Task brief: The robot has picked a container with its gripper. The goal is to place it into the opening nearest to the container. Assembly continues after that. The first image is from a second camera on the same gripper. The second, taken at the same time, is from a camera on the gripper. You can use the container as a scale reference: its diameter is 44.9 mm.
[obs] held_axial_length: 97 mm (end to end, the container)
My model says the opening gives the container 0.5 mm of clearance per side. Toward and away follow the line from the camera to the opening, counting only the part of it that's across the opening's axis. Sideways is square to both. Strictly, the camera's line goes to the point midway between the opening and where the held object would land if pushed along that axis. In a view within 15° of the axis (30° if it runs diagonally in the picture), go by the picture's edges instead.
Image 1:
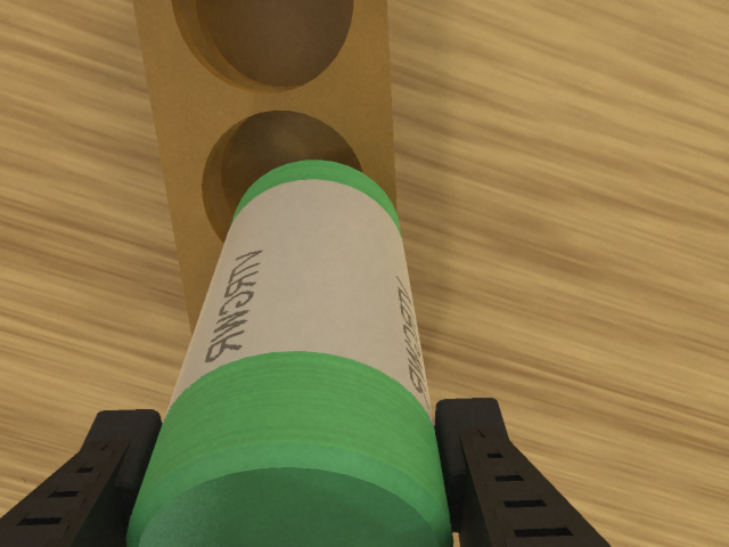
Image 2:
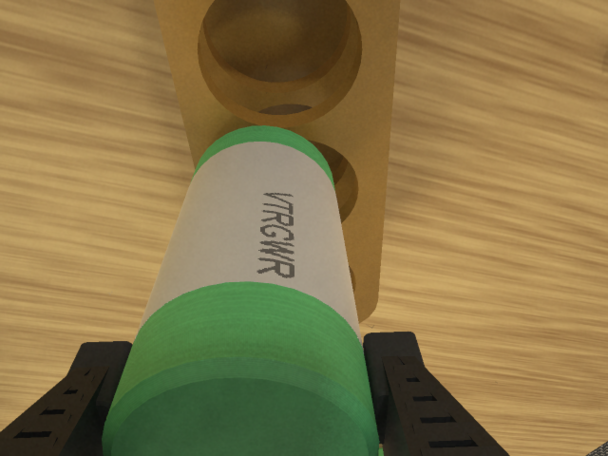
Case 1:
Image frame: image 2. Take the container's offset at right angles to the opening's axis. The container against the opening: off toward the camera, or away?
toward the camera
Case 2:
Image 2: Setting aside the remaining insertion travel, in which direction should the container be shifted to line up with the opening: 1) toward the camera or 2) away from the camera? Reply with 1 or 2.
2
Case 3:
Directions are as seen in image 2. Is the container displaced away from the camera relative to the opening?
No
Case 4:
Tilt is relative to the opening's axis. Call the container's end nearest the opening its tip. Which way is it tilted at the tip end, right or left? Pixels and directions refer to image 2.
right
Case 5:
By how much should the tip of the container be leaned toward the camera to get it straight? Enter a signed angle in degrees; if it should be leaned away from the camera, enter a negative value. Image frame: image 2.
12°
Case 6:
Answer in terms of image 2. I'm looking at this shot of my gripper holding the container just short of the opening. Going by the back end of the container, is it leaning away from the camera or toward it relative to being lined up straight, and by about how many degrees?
Toward the camera, 12°
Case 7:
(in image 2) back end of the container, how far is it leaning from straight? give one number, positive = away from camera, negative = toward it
-12°
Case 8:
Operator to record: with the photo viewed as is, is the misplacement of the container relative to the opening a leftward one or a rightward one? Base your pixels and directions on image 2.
Leftward
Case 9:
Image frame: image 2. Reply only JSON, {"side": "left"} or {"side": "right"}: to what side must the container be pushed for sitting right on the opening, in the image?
{"side": "right"}
